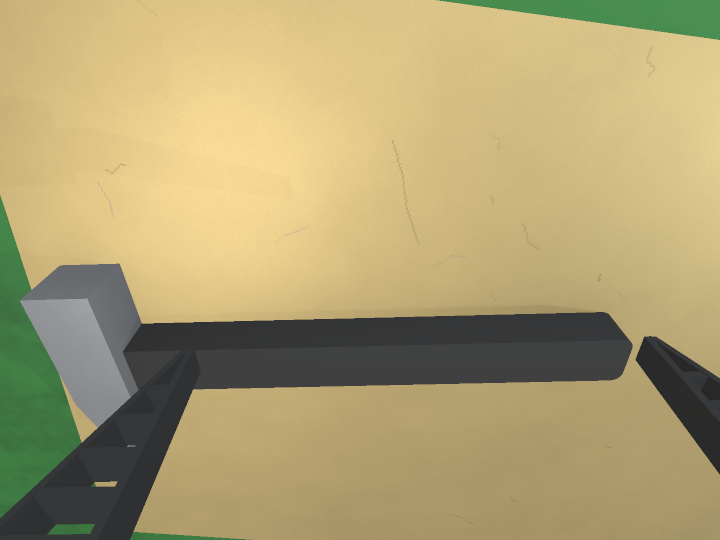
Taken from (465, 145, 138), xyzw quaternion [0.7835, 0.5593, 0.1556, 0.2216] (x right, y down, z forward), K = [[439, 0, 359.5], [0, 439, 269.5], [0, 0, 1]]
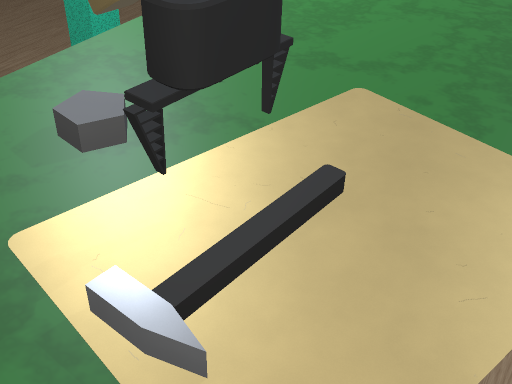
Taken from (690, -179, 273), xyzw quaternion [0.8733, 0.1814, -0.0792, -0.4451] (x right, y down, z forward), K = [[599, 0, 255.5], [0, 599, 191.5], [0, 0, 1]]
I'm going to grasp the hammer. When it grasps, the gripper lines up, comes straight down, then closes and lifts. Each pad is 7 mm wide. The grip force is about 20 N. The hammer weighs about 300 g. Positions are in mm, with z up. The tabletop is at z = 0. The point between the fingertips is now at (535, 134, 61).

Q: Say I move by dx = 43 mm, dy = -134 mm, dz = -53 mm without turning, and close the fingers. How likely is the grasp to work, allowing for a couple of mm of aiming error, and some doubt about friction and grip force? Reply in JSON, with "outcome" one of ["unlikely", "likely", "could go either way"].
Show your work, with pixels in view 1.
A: Open fingertips: (16, 418) and (247, 413)
Their height above the table: 8 mm
Way in: clear.
The fingers overlap it by 14 mm from their tips.
Width at the pads: 10 mm
Once gripped, the pads press on it about 15° from head-on.
Weight: about 300 g
Center of mass: (140, 355), 39 mm horizontally from the middle of where it's gripped
The pads can hold that.
Answer: {"outcome": "likely"}

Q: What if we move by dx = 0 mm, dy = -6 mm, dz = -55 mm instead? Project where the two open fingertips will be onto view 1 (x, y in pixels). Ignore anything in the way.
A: (234, 251) and (533, 242)

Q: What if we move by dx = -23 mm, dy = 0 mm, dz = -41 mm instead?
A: (202, 205) and (560, 192)

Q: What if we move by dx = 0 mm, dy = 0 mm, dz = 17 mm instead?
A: (169, 419) and (687, 408)

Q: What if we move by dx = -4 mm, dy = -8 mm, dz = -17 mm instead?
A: (185, 312) and (574, 301)

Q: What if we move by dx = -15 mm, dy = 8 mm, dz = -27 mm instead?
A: (225, 242) and (614, 229)

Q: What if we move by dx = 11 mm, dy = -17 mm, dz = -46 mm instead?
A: (212, 300) and (513, 291)
